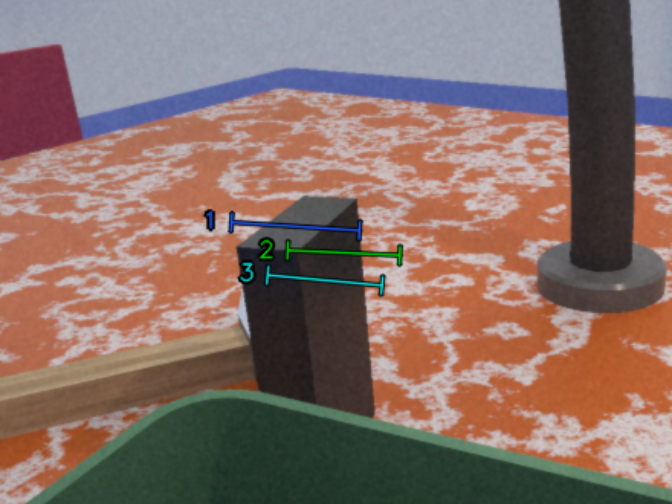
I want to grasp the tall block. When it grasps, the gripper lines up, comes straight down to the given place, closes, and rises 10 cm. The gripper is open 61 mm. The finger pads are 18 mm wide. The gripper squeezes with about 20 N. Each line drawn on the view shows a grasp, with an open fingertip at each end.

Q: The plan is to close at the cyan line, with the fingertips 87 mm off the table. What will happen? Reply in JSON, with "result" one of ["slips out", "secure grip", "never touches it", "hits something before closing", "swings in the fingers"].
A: {"result": "secure grip"}
